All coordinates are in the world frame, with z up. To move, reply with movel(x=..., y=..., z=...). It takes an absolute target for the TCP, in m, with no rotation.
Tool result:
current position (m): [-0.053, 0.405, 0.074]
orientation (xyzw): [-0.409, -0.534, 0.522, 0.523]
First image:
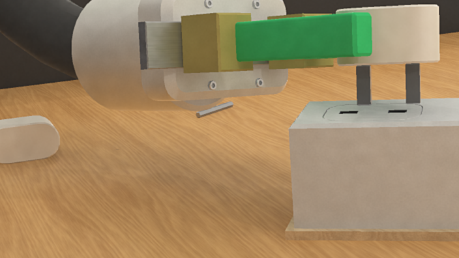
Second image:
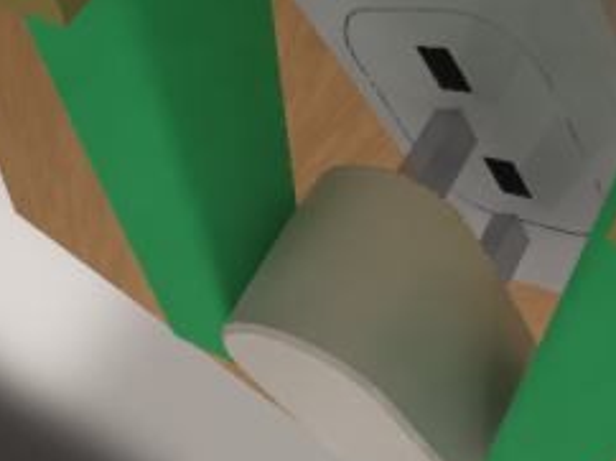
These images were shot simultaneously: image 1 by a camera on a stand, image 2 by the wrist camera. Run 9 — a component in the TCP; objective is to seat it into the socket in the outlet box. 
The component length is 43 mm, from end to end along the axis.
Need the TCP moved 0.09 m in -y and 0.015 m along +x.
movel(x=-0.038, y=0.315, z=0.074)
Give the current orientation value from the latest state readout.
[-0.409, -0.534, 0.522, 0.523]
